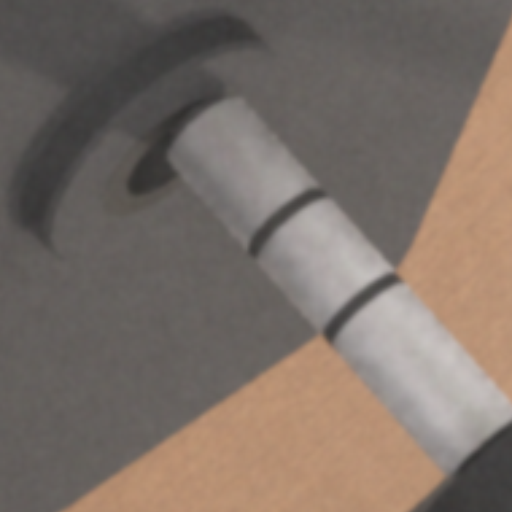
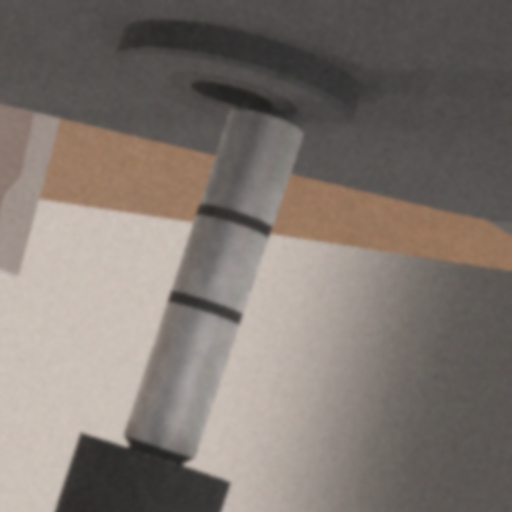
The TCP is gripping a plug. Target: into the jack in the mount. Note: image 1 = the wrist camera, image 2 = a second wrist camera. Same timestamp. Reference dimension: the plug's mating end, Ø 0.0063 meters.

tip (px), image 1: (196, 120)
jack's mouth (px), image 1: (167, 157)
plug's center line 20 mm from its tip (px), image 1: (394, 344)
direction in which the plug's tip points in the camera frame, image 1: [-0.66, -0.74, 0.09]
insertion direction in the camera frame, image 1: [-0.68, -0.72, 0.13]
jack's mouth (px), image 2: (232, 94)
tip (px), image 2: (270, 112)
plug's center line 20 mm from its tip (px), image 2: (193, 343)
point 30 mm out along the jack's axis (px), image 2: (135, 449)
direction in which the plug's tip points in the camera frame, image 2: [0.31, -0.95, -0.06]
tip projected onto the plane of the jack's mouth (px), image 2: (271, 108)
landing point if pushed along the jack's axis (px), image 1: (194, 117)
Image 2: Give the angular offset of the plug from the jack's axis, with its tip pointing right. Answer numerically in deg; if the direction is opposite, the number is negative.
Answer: 3
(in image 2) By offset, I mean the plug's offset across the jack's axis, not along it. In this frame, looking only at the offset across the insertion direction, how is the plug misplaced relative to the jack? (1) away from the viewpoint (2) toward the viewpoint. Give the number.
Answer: 1
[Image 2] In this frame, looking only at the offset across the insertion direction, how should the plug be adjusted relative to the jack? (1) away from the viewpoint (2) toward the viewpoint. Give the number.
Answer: 2
